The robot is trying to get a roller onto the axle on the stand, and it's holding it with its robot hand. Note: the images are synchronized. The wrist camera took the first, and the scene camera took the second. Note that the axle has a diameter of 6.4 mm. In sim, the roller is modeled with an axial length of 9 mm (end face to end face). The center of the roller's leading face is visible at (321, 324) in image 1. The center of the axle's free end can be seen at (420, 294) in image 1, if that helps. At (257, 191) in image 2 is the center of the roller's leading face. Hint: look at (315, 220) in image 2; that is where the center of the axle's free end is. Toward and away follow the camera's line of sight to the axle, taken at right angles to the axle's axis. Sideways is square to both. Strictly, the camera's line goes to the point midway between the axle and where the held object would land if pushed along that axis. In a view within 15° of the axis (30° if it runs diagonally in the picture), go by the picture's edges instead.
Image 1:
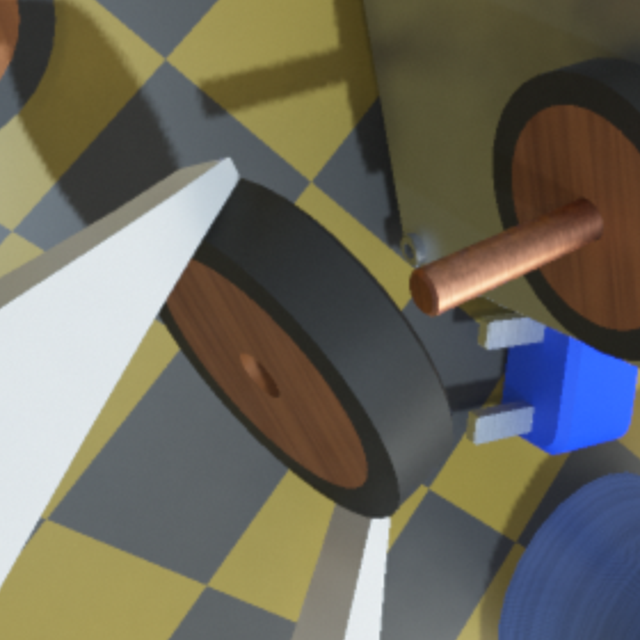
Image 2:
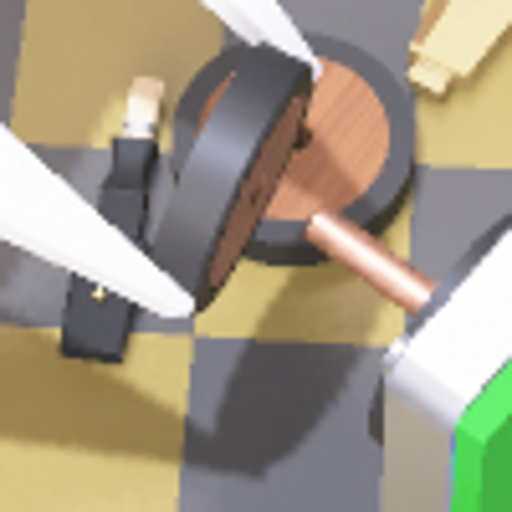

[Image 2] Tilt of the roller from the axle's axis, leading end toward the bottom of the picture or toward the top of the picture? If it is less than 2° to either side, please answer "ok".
up
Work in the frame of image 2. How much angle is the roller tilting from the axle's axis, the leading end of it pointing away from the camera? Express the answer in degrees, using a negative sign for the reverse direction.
12
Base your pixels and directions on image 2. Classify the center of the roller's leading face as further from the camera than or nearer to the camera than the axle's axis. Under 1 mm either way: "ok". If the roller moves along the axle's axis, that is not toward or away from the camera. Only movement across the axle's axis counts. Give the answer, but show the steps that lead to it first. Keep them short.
Image 2: leading end at (257, 191), axle at (315, 220)
Image 1: leading end at (321, 324), axle at (420, 294)
Let g be the gap along the axis, d the offset away from image 2's camera, and s the offset downward in image 2
s ≈ 1.6 mm
In image 2 it looks 10.3 mm out along the axis: 0.95 g - 0.32 d = 10.3
In image 1 it looks -1.6 mm across the axis (down is positive): -0.78 d + 0.62 s = -1.6
Solving: g = 12.0 mm, d = 3.3 mm
Answer: further
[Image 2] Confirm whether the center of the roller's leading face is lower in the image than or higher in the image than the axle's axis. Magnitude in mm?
lower, 1.6 mm
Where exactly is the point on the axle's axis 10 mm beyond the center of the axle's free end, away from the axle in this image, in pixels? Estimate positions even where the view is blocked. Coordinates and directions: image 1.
(350, 325)
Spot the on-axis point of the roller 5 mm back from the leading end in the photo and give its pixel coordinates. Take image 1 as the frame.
(289, 351)
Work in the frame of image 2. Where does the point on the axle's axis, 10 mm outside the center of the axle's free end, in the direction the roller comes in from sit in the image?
(267, 185)
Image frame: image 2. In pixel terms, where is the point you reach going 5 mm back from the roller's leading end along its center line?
(229, 177)
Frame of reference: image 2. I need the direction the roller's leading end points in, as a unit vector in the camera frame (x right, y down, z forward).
[0.90, 0.41, -0.13]
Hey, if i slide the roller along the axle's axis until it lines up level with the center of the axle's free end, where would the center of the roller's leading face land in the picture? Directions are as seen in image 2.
(315, 233)
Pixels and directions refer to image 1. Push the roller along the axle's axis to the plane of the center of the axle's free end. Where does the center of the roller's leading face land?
(405, 287)
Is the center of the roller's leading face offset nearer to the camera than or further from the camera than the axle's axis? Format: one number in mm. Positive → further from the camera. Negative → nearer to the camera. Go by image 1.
3.3
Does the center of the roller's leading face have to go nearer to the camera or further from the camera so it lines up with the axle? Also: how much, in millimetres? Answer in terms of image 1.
nearer, 3.3 mm
